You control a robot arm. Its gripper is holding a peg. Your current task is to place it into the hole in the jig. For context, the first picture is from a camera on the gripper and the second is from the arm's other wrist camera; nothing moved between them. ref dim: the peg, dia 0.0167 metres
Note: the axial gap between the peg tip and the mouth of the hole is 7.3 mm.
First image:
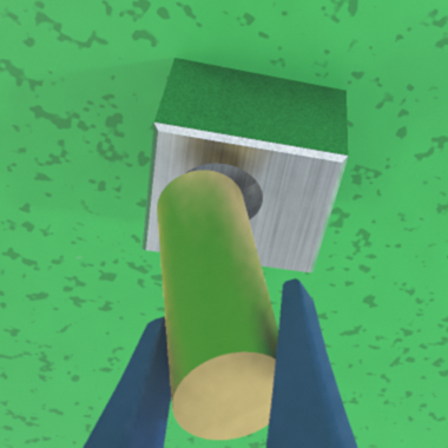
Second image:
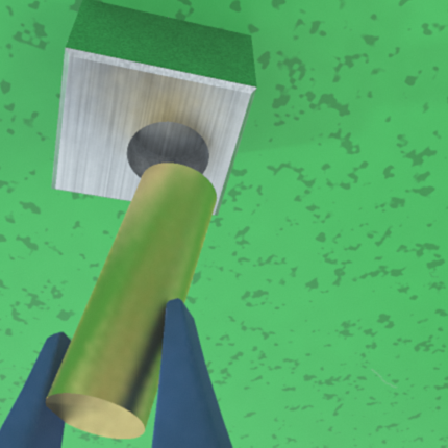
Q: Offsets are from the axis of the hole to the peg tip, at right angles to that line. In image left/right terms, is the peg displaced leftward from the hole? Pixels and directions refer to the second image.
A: No
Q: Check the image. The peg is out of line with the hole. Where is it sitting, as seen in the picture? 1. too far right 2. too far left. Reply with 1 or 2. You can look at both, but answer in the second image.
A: 1
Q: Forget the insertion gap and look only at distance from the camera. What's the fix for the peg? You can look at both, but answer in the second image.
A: Move it toward the camera.
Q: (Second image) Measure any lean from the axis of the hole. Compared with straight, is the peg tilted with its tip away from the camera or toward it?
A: It's tilted with its tip toward the camera.
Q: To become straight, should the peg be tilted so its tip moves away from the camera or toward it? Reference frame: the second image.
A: It should be tilted so its tip moves away from the camera.
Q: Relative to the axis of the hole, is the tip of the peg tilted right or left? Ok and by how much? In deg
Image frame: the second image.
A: 12.9° right
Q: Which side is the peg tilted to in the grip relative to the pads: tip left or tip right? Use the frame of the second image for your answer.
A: Right
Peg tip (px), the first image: (200, 206)
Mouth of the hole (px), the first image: (219, 196)
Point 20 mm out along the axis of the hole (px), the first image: (207, 268)
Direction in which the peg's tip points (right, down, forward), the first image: [-0.30, -0.47, 0.83]
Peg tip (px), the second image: (178, 190)
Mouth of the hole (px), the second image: (168, 155)
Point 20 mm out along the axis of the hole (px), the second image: (163, 216)
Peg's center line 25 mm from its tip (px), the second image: (142, 288)
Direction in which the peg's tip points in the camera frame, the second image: [0.19, -0.73, 0.66]
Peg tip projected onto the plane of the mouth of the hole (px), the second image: (180, 169)
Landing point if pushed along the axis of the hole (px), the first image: (205, 182)
